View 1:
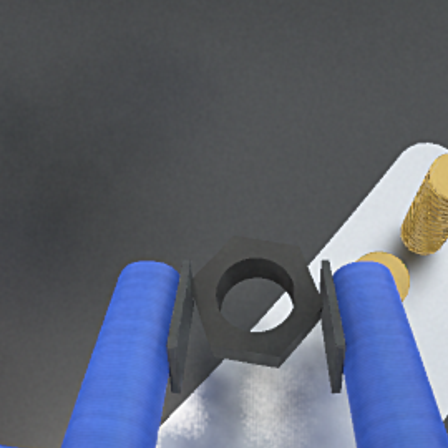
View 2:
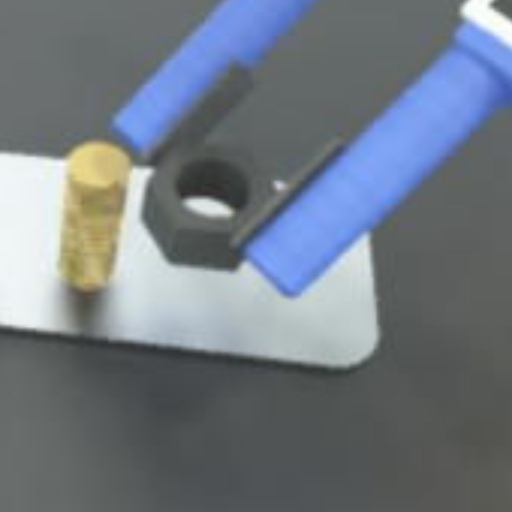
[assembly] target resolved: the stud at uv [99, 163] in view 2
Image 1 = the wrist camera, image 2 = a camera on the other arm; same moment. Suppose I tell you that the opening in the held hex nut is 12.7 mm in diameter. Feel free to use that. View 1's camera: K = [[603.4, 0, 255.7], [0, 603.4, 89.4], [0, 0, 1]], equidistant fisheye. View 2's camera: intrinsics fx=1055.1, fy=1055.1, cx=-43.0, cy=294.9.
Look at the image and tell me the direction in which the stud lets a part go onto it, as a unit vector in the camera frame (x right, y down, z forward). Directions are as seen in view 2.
[0.02, 0.61, 0.79]
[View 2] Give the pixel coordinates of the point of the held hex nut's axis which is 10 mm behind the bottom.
(213, 187)
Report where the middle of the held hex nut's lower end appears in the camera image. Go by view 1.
(257, 311)
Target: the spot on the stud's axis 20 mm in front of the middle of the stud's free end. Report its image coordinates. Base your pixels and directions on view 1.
(403, 239)
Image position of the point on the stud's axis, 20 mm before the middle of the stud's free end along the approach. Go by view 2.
(109, 79)
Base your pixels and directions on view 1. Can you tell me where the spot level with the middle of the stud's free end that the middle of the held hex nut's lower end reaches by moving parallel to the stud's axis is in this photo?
(257, 312)
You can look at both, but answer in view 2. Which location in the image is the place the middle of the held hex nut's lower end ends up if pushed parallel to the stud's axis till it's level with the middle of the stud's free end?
(202, 229)
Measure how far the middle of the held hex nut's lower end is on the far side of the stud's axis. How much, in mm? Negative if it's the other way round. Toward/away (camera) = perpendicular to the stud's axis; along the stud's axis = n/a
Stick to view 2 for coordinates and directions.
-11.8
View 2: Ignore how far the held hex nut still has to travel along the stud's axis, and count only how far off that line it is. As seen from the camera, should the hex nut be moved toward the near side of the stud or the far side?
far
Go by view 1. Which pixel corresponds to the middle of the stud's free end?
(380, 279)
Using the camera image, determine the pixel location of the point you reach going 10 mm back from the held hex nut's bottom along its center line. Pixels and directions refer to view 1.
(255, 294)
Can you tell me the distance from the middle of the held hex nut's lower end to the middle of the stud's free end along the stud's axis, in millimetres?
0.9
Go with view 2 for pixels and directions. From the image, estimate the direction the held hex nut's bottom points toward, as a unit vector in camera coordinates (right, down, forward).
[0.02, 0.59, 0.81]
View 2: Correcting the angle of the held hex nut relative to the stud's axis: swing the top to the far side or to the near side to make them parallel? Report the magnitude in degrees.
2° to the far side
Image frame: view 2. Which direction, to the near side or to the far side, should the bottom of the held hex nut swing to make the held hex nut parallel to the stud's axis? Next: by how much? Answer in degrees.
2° to the near side
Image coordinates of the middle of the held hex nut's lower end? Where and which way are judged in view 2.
(203, 226)
